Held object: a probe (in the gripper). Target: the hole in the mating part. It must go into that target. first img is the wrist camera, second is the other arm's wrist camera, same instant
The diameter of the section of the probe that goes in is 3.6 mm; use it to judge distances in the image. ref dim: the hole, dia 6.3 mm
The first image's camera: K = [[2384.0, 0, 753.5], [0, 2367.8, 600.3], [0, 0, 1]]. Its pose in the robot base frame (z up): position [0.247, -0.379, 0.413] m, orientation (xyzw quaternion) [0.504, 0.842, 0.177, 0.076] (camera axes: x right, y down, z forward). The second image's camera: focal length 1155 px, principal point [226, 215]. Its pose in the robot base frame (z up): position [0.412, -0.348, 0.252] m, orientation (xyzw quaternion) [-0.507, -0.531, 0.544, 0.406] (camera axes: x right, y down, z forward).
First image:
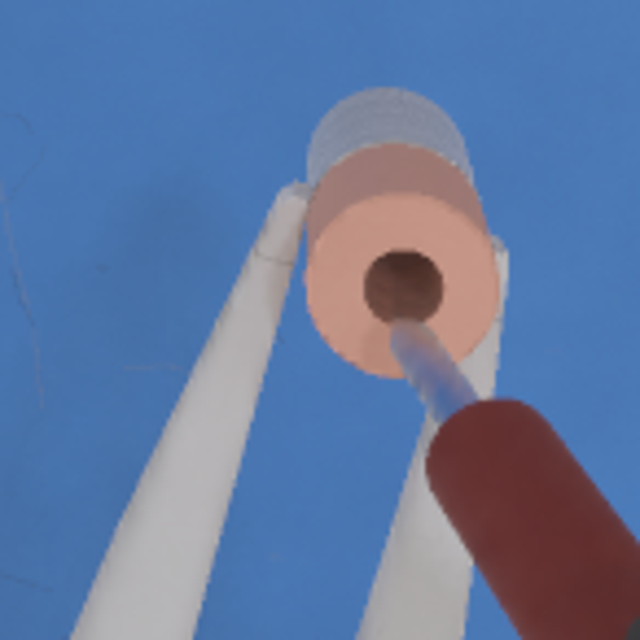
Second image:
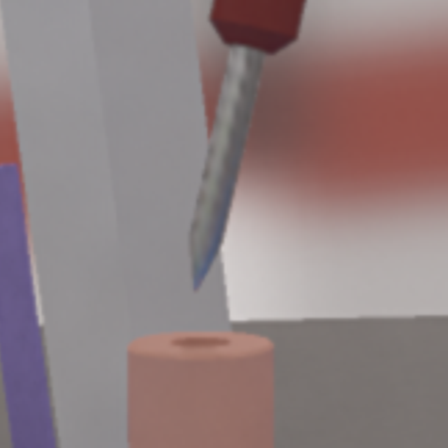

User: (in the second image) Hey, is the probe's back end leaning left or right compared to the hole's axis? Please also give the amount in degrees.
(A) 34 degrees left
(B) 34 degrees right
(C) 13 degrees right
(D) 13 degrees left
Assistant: C

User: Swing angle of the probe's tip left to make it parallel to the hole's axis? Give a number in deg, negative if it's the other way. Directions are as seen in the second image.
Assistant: -13

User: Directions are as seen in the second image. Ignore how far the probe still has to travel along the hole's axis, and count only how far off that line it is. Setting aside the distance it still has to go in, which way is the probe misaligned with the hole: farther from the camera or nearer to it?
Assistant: Nearer

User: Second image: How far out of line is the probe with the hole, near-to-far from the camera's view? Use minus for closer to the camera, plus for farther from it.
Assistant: -1.0 mm
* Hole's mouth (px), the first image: [403, 288]
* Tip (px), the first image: [395, 318]
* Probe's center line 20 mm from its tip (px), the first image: [464, 420]
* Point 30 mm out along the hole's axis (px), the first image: [418, 407]
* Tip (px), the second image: [194, 291]
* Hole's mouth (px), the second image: [200, 342]
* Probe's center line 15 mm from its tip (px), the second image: [226, 147]
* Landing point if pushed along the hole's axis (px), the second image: [195, 343]
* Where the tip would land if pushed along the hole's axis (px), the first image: [393, 298]
